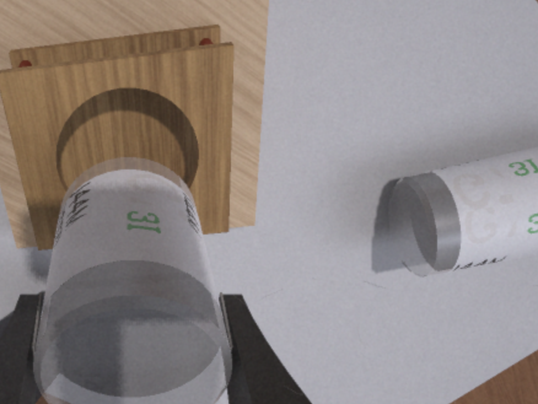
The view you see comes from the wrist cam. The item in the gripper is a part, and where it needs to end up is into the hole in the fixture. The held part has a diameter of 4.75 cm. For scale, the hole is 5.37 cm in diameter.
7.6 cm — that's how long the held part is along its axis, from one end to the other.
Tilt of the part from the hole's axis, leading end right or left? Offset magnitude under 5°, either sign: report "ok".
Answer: ok
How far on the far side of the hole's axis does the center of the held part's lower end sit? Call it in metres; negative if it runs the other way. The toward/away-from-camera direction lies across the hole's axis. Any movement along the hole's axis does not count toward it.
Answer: +0.010
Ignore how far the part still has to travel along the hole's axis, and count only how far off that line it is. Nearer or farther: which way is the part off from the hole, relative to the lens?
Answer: Farther
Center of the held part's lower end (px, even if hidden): (127, 219)
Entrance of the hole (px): (127, 161)
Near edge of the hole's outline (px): (124, 87)
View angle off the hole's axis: 24°
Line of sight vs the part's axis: 30°
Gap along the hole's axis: 0.025 m
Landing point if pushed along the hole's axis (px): (126, 187)
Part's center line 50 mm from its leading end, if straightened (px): (131, 309)
